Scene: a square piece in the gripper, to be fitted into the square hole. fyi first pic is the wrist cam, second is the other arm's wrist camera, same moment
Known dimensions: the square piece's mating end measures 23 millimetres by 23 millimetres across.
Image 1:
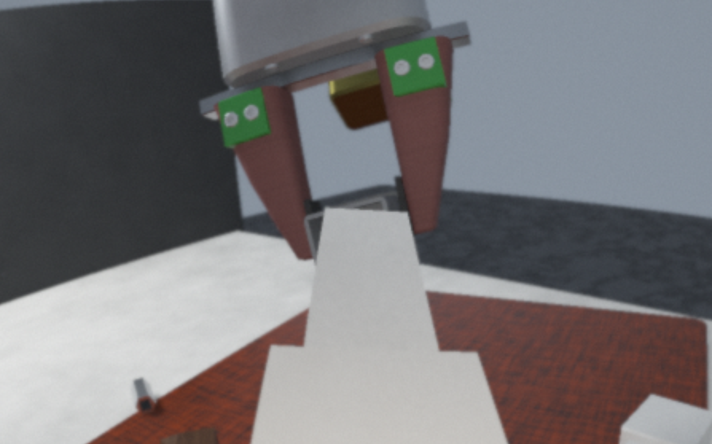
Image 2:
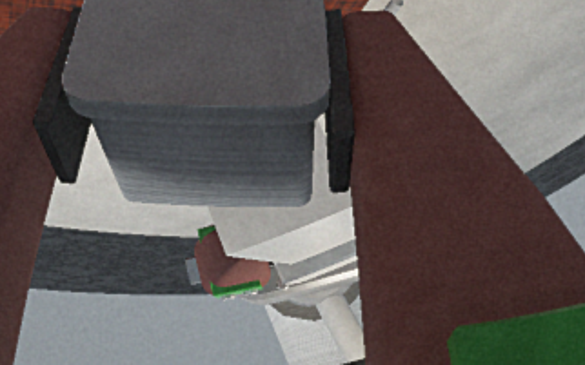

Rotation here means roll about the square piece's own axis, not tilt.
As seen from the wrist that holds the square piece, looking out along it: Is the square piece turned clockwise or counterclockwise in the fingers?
Clockwise
